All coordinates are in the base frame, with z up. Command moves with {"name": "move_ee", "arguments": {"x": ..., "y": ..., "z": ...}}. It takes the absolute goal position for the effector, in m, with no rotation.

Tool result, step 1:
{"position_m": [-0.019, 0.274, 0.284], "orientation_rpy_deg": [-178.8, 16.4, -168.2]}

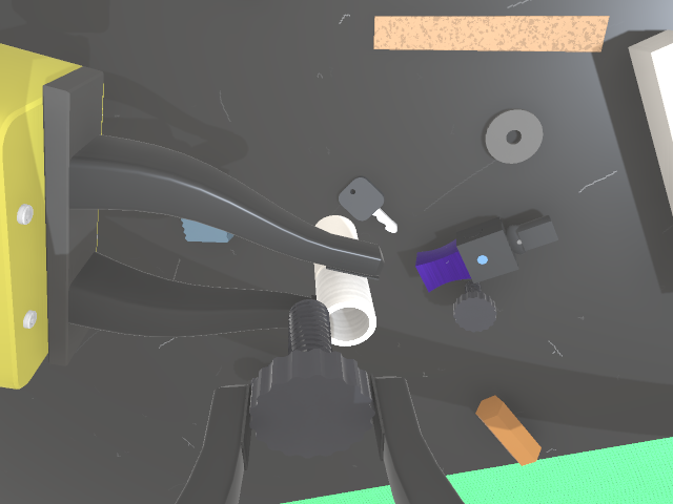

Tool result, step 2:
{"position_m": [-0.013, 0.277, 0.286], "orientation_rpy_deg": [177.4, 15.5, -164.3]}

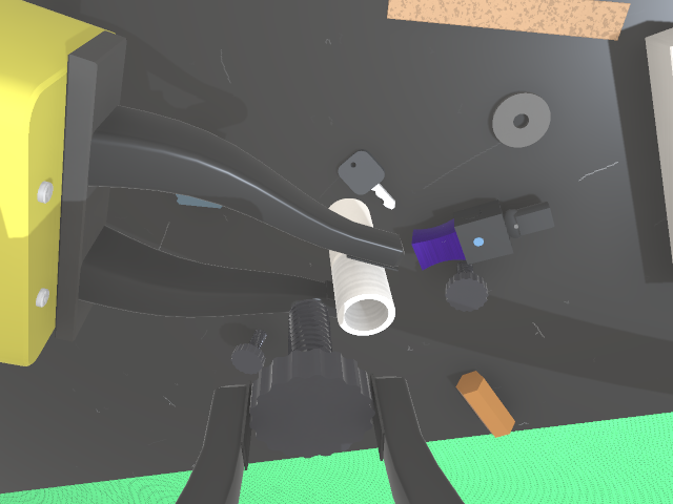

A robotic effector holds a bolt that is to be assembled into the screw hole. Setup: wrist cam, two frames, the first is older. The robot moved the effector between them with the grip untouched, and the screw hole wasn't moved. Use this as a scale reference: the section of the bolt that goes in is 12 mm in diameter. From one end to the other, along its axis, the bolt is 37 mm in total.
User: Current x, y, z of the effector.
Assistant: [-0.013, 0.277, 0.286]

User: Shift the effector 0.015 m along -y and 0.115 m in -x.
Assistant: {"name": "move_ee", "arguments": {"x": -0.128, "y": 0.262, "z": 0.286}}

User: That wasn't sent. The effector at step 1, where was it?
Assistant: [-0.019, 0.274, 0.284]
